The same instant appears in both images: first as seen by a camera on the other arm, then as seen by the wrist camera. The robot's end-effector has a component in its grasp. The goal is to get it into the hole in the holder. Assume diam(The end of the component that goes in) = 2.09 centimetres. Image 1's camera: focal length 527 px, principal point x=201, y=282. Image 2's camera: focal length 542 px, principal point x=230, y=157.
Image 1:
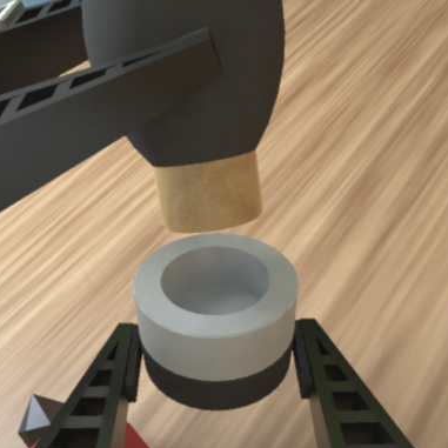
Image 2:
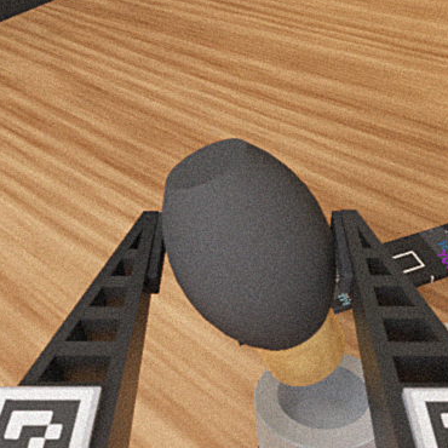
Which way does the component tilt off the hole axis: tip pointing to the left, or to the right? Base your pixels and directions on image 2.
right

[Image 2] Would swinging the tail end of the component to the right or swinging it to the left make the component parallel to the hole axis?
right

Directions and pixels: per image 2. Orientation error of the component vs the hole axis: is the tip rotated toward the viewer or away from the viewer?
away

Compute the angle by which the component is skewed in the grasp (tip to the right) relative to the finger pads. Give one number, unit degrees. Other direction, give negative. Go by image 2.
23.5
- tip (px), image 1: x=213, y=219
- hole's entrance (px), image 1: x=215, y=278
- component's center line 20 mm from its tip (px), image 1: x=198, y=120
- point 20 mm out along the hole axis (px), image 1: x=212, y=197
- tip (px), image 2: x=307, y=352
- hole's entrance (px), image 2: x=322, y=393
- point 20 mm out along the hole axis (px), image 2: x=320, y=327
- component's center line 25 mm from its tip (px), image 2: x=268, y=279
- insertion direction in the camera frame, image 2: [0.08, 0.95, 0.30]
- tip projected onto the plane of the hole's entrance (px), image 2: x=309, y=394
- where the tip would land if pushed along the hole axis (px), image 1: x=214, y=268

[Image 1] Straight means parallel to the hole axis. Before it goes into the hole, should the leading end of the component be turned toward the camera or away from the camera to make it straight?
away

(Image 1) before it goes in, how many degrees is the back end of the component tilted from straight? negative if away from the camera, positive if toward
-20.1°
